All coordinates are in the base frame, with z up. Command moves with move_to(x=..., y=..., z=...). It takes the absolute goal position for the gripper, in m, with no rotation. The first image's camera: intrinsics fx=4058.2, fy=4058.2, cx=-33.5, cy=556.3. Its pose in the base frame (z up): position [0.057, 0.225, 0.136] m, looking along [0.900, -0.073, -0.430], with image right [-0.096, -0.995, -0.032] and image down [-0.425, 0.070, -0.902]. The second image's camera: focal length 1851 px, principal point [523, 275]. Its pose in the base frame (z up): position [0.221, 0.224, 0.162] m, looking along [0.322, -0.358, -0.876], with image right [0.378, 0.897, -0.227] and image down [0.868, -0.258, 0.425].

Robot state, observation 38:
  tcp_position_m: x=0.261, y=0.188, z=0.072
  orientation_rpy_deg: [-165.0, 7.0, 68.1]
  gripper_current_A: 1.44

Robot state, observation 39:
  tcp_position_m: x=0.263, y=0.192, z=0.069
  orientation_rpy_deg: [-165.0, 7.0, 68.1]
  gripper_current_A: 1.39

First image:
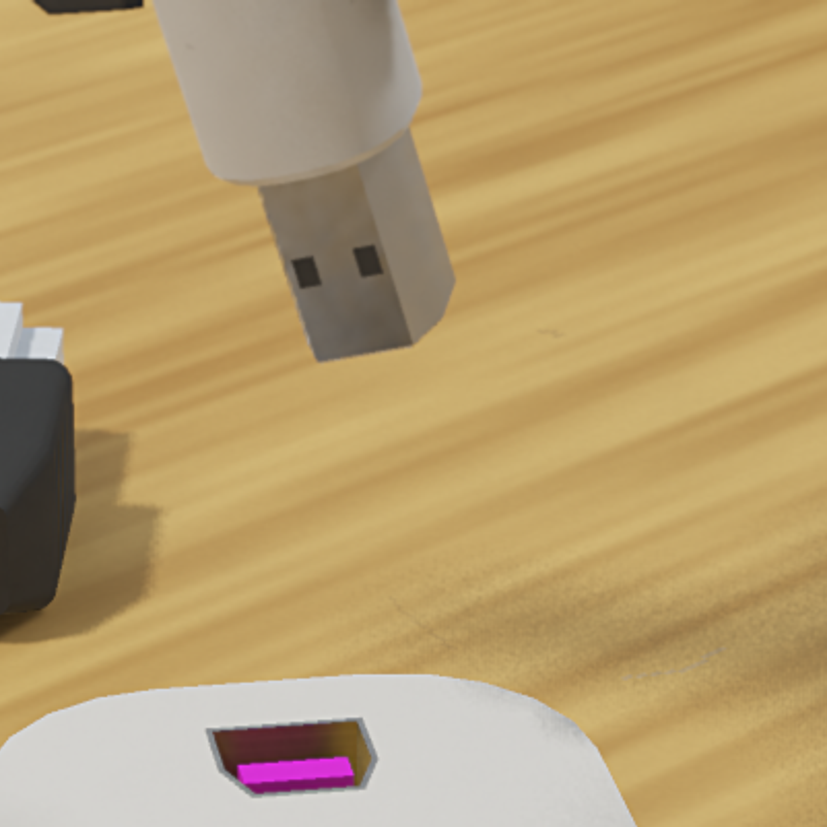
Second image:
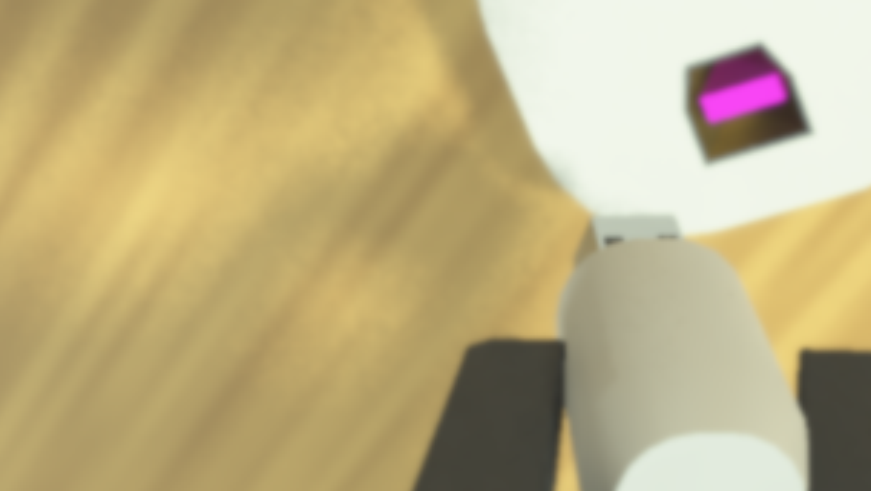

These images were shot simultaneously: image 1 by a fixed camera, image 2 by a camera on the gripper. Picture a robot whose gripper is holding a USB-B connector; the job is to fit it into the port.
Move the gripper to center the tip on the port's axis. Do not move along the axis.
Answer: move_to(x=0.262, y=0.197, z=0.069)

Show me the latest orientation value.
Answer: [-165.0, 7.0, 68.1]

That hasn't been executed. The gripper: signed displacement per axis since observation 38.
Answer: x=0.002, y=0.004, z=-0.003
